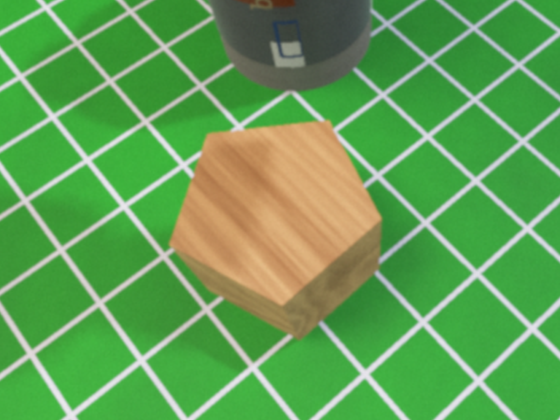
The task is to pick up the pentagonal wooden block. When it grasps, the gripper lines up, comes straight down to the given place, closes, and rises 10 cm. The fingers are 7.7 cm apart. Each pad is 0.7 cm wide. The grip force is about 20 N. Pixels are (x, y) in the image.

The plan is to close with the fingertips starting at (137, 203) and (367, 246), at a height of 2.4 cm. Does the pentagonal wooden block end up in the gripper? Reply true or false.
false
